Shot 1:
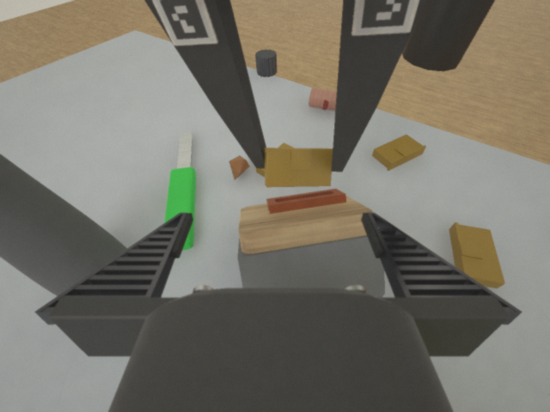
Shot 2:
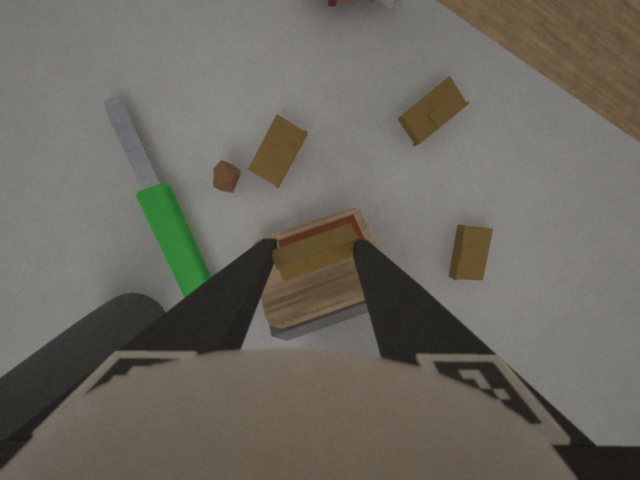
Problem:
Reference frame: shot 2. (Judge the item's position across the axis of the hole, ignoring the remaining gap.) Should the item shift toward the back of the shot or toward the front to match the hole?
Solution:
Toward the back

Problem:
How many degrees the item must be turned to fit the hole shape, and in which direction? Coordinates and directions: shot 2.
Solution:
4.3° clockwise

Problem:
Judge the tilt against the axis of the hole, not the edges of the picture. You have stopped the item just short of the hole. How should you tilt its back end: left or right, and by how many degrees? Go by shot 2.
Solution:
Left, 8.2°

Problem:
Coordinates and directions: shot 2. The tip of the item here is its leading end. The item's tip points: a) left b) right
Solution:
a

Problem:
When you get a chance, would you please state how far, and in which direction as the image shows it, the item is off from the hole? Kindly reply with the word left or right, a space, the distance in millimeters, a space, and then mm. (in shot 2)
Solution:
left 7.0 mm

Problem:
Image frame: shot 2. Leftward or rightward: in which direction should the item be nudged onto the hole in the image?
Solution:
Rightward

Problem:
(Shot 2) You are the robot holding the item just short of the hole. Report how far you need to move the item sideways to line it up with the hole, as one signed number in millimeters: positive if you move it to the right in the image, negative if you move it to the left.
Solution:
+7.0 mm

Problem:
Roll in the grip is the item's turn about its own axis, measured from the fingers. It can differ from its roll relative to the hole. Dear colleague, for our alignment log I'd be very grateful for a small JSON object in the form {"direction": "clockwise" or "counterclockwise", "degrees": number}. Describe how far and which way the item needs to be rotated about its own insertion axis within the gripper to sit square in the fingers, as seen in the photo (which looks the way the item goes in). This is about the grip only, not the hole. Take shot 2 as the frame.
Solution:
{"direction": "clockwise", "degrees": 22.3}
